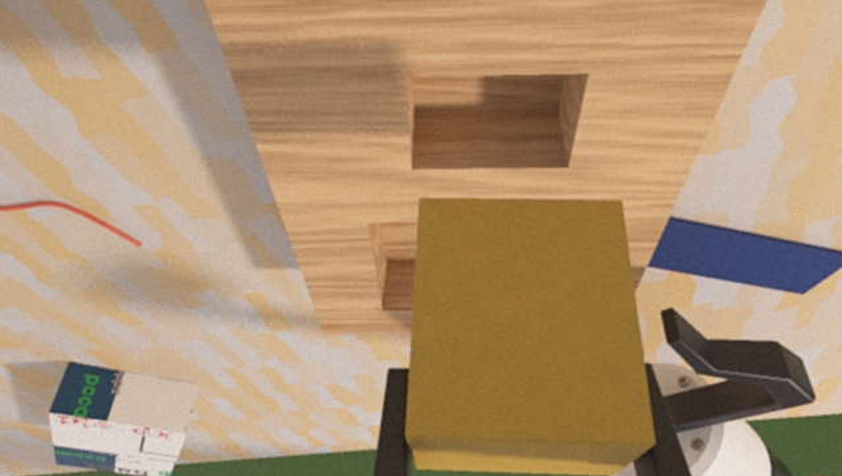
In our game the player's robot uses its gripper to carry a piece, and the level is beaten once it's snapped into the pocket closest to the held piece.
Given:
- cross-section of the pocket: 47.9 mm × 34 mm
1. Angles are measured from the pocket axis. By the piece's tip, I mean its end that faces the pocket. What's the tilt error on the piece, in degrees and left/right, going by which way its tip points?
2.6° right
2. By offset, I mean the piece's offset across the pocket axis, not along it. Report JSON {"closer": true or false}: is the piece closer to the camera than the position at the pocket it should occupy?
{"closer": true}
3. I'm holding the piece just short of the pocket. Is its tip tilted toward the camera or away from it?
Toward the camera.
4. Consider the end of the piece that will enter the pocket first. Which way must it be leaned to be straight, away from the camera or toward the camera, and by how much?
Away from the camera, 6.6°
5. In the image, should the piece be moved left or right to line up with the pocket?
Left
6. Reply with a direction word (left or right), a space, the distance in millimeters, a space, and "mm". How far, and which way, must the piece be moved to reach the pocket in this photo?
left 3.2 mm
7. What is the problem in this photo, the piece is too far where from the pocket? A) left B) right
B
